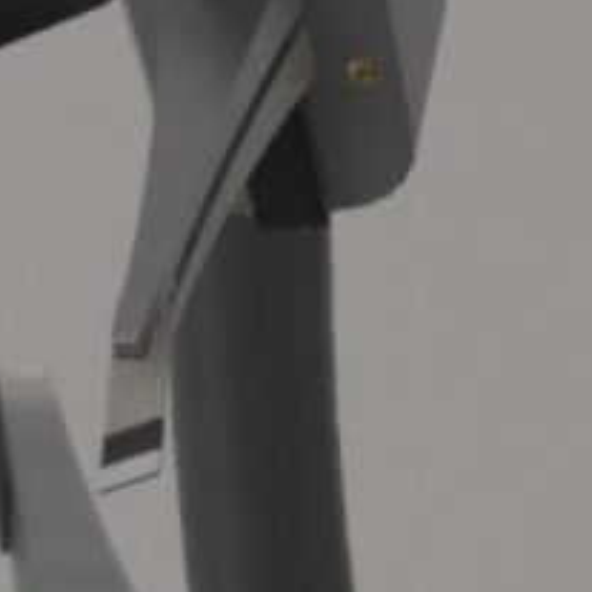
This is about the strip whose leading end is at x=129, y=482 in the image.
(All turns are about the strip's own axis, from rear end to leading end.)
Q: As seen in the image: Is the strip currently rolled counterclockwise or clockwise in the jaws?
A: Counterclockwise
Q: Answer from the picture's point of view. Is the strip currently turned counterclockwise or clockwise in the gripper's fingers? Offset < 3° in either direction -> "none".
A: Counterclockwise
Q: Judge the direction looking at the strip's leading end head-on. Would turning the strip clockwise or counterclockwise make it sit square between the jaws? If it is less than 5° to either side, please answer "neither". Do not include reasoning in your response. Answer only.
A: Clockwise
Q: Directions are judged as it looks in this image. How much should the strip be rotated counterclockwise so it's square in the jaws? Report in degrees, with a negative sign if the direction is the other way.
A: -16
